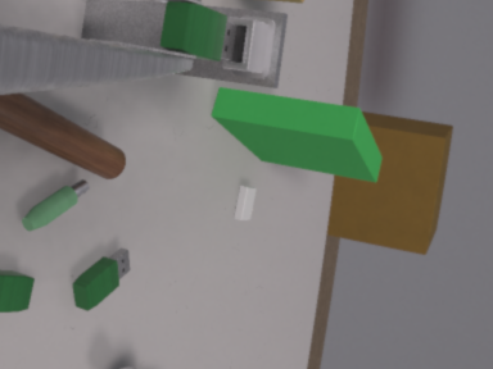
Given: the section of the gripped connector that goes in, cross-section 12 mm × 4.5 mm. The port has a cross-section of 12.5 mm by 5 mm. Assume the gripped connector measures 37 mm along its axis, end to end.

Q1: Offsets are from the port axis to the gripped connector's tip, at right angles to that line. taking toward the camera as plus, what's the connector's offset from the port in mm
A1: -3 mm
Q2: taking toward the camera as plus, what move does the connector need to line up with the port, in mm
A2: +3 mm
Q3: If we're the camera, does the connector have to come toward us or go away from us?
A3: toward us
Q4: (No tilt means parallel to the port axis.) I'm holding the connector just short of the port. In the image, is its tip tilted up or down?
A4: Down
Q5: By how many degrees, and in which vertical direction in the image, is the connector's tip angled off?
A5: 2° down
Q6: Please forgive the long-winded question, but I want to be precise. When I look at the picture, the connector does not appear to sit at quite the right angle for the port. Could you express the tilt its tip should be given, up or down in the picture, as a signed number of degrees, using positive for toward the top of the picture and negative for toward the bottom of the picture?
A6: +2°
